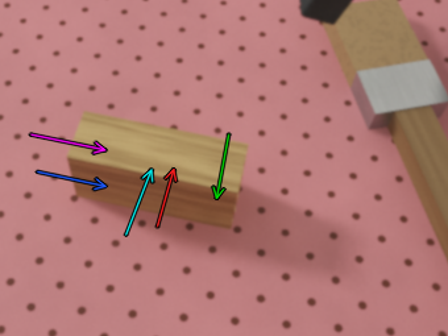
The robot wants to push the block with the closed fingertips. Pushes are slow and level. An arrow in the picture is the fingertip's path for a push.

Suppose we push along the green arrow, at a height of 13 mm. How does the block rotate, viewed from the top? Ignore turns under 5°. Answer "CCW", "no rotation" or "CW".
CW
